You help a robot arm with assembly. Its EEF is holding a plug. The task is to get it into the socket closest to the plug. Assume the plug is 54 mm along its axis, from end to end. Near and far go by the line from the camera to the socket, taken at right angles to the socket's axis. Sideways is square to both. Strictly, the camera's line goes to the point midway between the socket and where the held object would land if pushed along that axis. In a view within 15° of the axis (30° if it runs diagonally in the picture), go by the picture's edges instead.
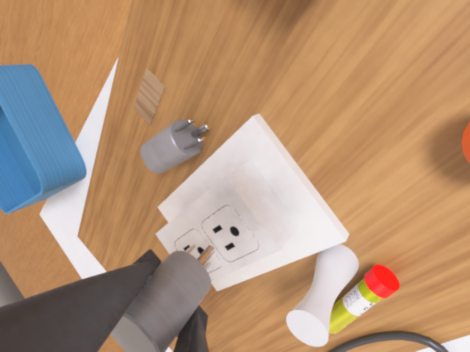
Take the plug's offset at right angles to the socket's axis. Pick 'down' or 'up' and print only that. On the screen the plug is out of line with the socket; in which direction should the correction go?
down
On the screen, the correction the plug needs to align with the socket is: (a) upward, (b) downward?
(b) downward
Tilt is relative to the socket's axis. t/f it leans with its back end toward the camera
true
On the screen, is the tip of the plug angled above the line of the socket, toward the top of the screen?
Yes
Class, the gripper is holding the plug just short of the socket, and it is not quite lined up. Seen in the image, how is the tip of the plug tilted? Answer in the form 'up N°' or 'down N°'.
up 6°
